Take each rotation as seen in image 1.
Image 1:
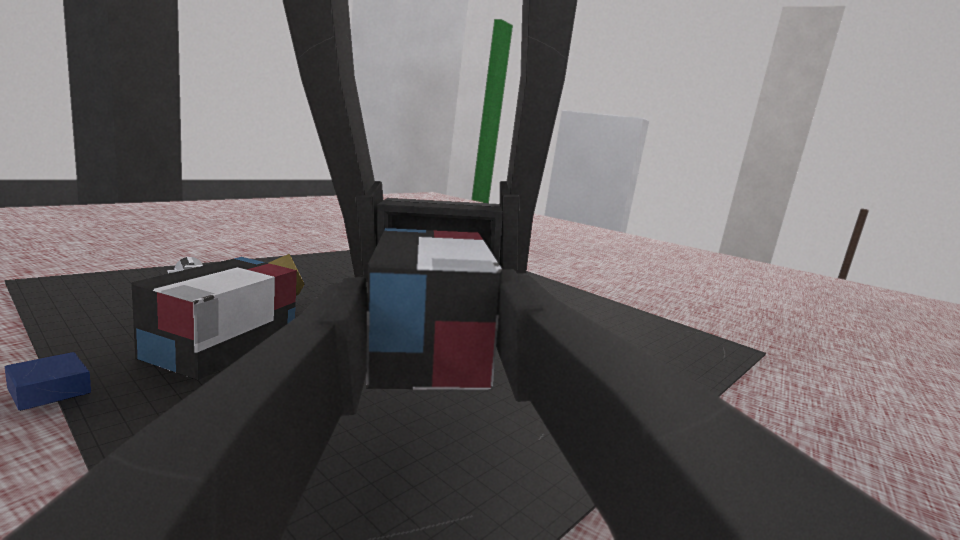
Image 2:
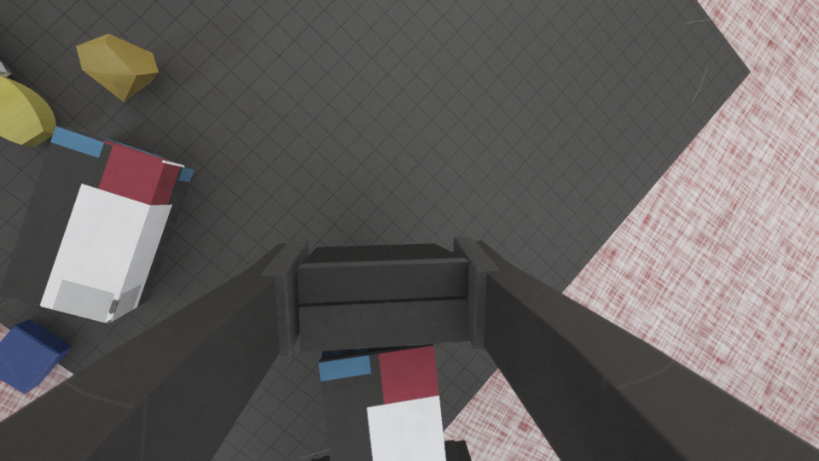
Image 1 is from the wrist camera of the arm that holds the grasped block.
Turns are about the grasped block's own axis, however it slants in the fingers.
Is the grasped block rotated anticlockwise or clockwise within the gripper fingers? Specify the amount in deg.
5° clockwise
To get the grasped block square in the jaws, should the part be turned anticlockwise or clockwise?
Anticlockwise
